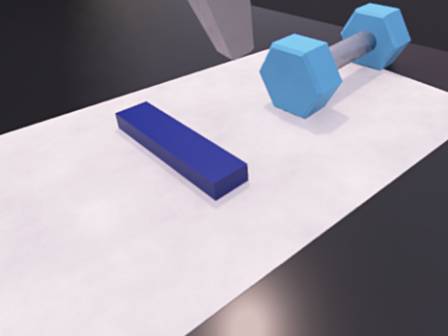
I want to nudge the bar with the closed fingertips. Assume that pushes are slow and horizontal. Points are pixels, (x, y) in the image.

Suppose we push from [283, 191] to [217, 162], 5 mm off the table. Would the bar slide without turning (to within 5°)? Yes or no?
Yes

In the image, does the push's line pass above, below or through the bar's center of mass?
Through it

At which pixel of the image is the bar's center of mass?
[176, 143]
